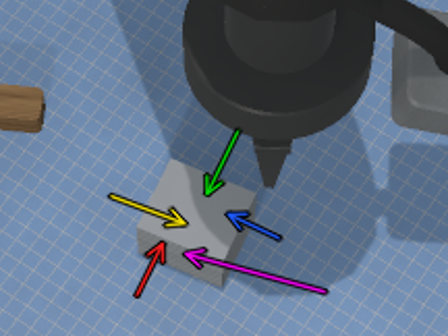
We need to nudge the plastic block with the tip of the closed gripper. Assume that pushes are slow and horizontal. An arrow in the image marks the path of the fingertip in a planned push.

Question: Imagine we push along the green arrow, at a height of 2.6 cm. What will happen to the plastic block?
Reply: It slides along with almost no turn.
